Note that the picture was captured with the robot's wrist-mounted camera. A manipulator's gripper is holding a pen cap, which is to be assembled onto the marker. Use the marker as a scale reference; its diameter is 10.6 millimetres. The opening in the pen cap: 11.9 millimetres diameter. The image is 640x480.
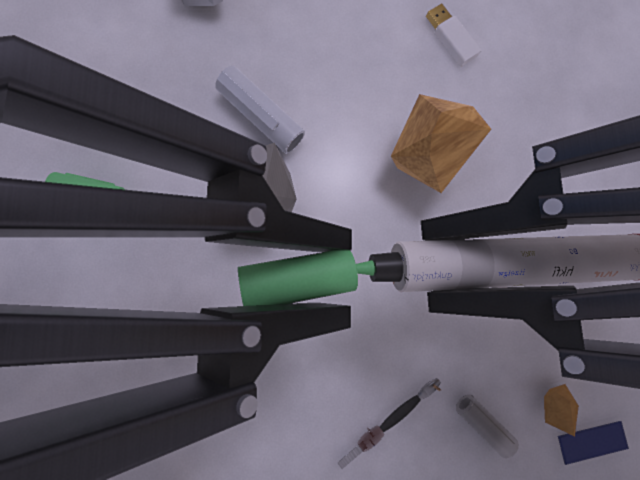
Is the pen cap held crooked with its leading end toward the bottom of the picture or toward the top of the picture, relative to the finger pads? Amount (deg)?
12° up
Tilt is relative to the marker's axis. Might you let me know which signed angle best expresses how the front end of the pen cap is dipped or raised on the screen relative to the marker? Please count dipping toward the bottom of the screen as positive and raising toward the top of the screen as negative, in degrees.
-8°
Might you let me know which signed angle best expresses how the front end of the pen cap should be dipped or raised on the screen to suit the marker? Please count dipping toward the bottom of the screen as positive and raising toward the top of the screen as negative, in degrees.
+8°
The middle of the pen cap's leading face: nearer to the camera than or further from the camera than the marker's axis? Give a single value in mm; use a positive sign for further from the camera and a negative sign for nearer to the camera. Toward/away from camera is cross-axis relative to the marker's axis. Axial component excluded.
-7.3
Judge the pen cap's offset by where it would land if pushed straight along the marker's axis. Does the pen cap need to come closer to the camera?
No.
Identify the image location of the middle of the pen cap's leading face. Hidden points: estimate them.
(351, 269)
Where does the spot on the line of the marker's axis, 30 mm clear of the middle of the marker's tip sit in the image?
(266, 272)
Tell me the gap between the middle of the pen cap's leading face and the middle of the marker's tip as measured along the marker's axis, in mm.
3.0
